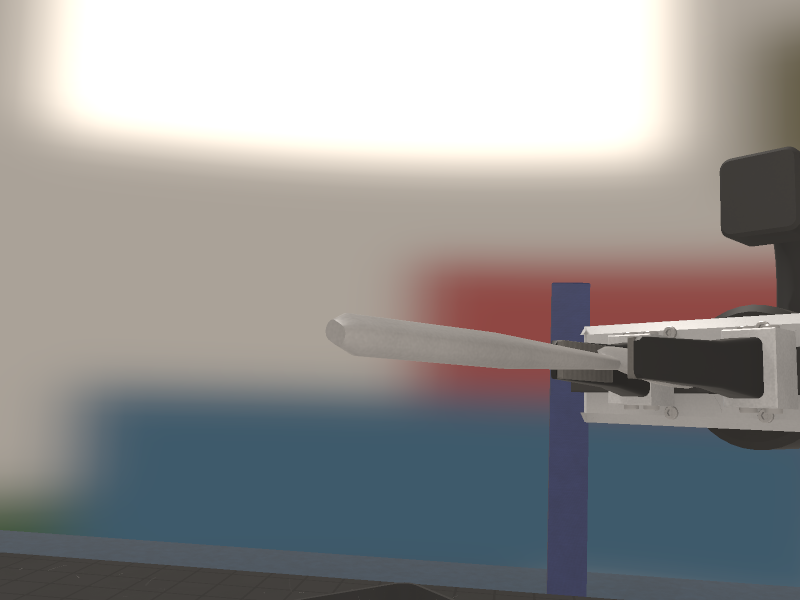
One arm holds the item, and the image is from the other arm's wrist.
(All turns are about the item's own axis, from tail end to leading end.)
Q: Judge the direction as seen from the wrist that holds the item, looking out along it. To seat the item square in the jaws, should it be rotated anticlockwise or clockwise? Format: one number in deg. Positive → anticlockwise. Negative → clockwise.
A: -25.8
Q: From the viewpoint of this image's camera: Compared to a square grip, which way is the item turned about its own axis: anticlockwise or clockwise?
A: clockwise
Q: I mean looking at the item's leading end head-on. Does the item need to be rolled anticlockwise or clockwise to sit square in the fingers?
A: anticlockwise
